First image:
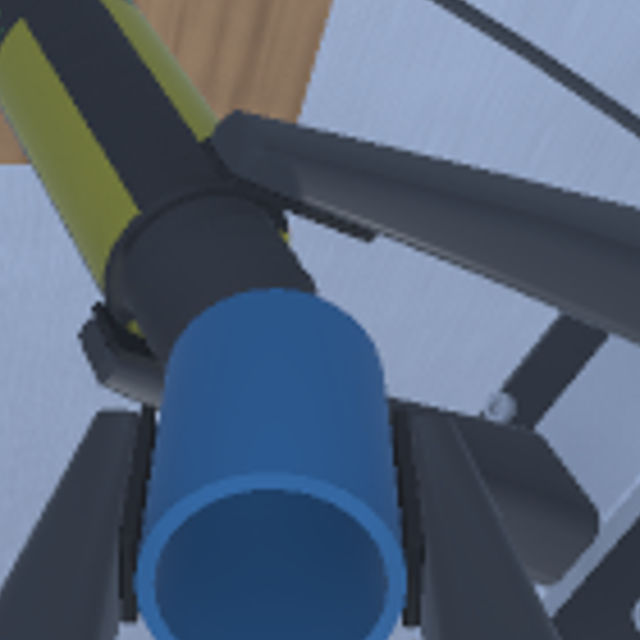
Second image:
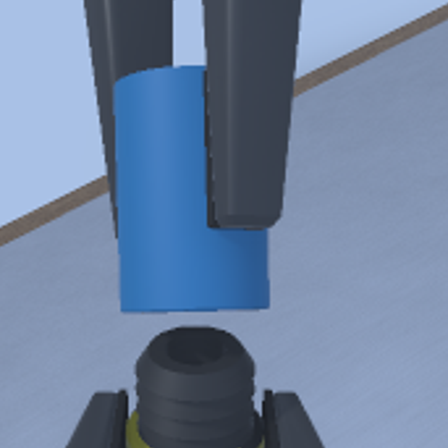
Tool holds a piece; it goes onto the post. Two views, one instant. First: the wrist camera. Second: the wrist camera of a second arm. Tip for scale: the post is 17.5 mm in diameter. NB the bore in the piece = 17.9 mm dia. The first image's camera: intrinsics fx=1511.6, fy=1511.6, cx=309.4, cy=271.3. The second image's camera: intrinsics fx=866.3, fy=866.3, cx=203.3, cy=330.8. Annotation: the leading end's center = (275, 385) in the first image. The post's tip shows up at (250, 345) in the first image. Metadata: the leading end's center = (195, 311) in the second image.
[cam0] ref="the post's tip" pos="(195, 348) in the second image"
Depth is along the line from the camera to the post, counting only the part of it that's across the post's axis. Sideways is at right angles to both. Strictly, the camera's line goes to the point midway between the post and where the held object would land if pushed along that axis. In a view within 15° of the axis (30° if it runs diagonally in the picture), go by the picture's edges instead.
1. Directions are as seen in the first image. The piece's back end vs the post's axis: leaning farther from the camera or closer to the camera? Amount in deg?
Closer, 24°

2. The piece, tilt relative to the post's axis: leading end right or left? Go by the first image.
Right
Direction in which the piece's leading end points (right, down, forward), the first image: [-0.01, -0.43, 0.90]
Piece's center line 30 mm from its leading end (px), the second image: (189, 95)
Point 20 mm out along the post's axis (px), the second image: (195, 217)
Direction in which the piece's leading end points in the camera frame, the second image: [0.03, 1.00, 0.02]
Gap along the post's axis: 6.1 mm
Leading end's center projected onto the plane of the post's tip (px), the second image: (195, 348)
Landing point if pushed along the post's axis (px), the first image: (250, 345)
